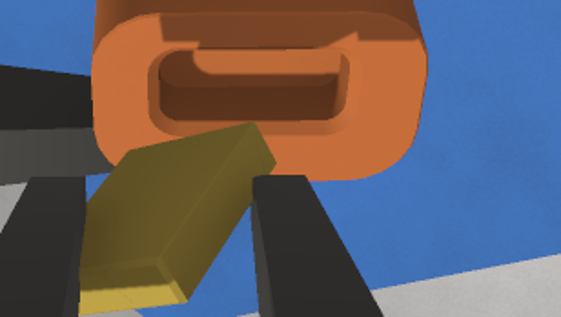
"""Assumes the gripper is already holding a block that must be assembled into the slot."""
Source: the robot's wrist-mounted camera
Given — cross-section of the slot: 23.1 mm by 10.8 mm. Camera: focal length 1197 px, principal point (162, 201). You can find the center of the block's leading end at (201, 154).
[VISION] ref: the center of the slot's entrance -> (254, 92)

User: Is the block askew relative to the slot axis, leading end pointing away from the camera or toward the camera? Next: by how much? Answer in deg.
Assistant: away, 3°
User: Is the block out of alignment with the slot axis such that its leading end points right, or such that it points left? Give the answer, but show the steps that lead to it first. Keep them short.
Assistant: Leading end at (201, 154)
20 mm back along its center line: (119, 267)
If it were straight, that would be at (206, 283)
The difference has a component of 86.3 px left
At about 9.96 px/mm, that's 86.3 / 9.96 = 8.7 mm
Its tail end leans asin(8.7 / 20) = 26° that way, so its leading end points right
So: right
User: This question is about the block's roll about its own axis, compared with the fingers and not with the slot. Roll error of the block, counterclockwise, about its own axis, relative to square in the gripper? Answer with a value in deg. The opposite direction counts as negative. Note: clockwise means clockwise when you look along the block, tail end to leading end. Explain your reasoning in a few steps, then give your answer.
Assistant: Across its leading end, its midline runs from (191, 136) to (211, 172)
Square in the fingers, that would run from (202, 137) to (201, 171)
So it's rolled about 31° counterclockwise
So: 31
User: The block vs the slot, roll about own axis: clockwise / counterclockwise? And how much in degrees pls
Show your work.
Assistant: Across its leading end, its midline runs from (191, 136) to (211, 172)
Matched to the slot, that would run from (202, 137) to (201, 171)
So it's rolled about 31° counterclockwise
So: counterclockwise, 31°
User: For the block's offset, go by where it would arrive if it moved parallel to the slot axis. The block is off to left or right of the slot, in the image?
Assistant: Left
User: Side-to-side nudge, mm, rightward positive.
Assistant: 6.6 mm
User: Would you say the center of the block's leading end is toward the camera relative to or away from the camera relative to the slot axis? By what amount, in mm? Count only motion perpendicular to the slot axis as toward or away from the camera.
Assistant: toward, 2.4 mm
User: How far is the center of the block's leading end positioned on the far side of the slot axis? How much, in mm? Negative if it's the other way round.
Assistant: -2.4
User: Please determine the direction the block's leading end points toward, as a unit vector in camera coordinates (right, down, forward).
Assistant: [0.44, -0.60, 0.67]
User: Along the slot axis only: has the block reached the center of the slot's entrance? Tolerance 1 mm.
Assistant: no
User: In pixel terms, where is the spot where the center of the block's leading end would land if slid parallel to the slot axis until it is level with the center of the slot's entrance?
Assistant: (198, 81)
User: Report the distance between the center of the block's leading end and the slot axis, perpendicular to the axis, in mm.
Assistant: 7.0 mm
